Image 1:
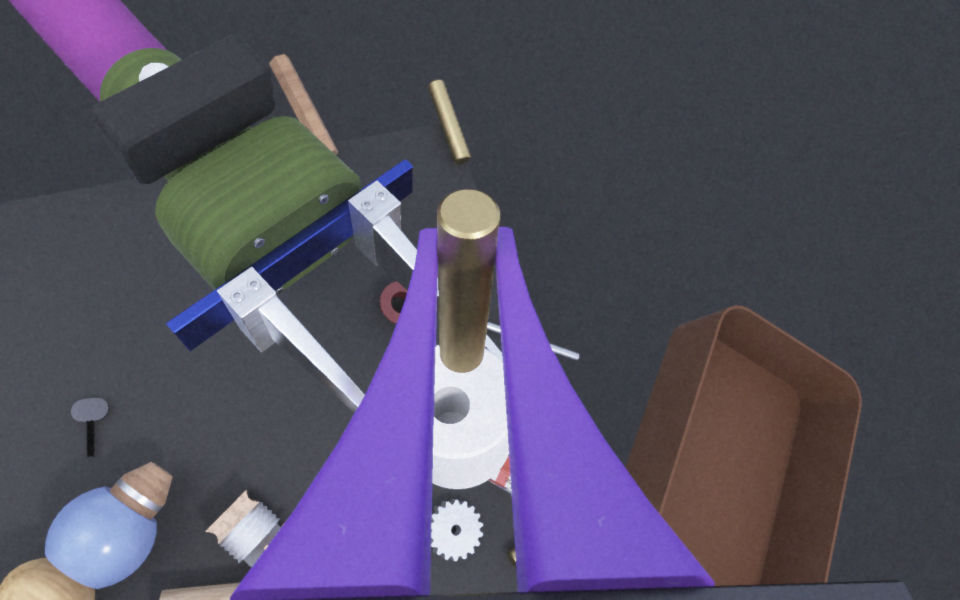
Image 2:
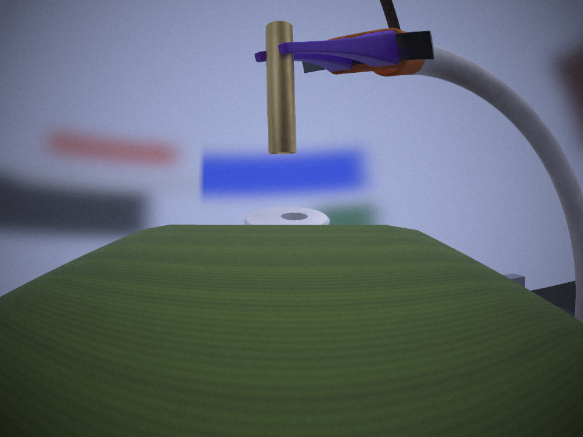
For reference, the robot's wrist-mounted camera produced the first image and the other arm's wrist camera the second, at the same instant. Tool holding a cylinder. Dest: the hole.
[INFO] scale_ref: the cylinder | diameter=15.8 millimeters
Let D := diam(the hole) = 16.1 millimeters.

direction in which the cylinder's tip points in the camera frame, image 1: [-0.05, 0.52, 0.85]
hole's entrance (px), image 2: [294, 216]
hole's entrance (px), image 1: [450, 405]
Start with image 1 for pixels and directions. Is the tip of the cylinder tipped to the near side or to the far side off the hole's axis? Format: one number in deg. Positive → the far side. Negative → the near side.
-1
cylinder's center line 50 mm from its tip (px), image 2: [280, 68]
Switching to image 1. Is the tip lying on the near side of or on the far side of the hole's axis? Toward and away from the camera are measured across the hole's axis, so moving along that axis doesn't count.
far side
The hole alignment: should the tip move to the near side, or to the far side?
near side
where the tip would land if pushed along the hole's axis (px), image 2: [283, 216]
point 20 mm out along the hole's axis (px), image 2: [294, 182]
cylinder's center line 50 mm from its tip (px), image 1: [465, 275]
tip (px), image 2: [282, 153]
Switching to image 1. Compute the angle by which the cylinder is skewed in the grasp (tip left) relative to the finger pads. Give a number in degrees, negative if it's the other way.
+2
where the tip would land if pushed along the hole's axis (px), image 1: [462, 394]
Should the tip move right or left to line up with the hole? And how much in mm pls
left, 5 mm
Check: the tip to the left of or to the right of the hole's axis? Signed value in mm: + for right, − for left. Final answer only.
+5
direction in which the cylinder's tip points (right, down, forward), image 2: [0.03, 0.96, 0.27]
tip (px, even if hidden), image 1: [461, 353]
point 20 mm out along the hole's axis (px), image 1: [449, 385]
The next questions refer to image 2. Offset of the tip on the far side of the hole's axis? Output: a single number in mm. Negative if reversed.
0
